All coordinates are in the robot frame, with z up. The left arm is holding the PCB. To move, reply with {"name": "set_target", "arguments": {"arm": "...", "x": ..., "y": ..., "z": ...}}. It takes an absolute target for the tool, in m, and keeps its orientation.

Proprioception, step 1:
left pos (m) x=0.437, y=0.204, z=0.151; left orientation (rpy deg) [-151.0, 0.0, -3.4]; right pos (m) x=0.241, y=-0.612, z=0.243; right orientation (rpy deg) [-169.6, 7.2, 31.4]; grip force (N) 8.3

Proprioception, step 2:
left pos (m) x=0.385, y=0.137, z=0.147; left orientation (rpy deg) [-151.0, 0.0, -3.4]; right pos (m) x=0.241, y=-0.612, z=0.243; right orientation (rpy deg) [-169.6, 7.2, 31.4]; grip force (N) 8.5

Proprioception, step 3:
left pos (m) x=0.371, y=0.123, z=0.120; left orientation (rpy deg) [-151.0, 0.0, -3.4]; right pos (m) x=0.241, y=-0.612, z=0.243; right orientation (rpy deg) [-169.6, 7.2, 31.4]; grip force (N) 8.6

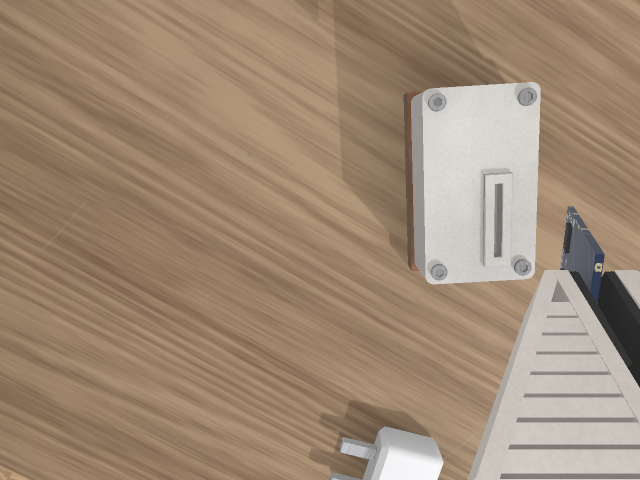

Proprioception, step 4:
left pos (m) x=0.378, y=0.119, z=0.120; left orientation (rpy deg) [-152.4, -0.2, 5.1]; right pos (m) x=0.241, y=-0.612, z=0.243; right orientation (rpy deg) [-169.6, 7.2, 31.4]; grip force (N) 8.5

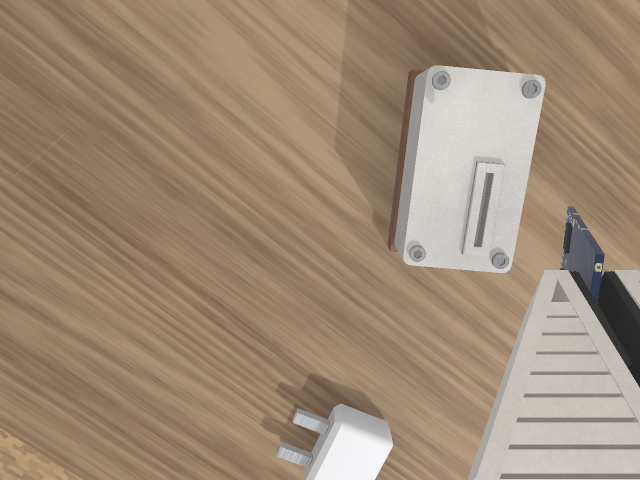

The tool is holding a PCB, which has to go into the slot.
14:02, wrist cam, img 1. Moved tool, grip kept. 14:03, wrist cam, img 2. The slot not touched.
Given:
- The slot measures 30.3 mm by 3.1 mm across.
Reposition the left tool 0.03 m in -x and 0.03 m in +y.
{"name": "set_target", "arguments": {"arm": "left", "x": 0.348, "y": 0.149, "z": 0.120}}
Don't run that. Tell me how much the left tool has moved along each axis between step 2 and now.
x=-0.007, y=-0.018, z=-0.027
